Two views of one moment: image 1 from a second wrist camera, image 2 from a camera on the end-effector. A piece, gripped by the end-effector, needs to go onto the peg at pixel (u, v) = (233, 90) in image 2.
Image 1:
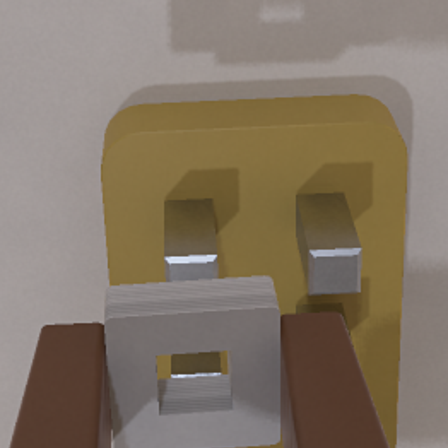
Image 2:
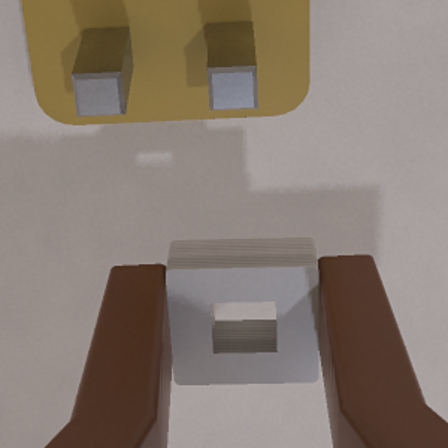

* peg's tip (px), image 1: x=191, y=281
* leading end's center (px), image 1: x=191, y=348
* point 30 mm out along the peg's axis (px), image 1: x=197, y=403
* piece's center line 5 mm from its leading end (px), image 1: x=194, y=373
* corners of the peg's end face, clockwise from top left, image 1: x=169, y=263, x=212, y=261, x=214, y=298, x=171, y=300
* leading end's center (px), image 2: x=244, y=295
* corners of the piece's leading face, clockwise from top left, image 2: x=168, y=239, x=315, y=235, x=315, y=348, x=177, y=351
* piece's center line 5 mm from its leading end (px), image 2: x=244, y=319
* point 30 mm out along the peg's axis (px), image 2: x=237, y=188
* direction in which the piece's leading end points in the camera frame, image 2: [0.01, -0.41, 0.91]
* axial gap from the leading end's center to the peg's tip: 36.7 mm
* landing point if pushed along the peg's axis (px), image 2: x=238, y=159
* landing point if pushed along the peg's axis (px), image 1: x=186, y=205
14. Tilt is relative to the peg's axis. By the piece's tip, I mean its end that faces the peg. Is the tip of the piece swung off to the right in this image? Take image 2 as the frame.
Yes.
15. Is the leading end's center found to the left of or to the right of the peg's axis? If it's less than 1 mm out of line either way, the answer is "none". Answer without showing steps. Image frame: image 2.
none
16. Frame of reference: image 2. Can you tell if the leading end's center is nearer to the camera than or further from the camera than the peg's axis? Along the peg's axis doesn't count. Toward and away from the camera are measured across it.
further
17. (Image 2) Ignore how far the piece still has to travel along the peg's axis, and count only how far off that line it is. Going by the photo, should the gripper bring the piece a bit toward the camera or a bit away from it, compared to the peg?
A bit toward the camera, 14.6 mm.
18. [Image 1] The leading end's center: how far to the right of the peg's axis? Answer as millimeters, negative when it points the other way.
-0.4
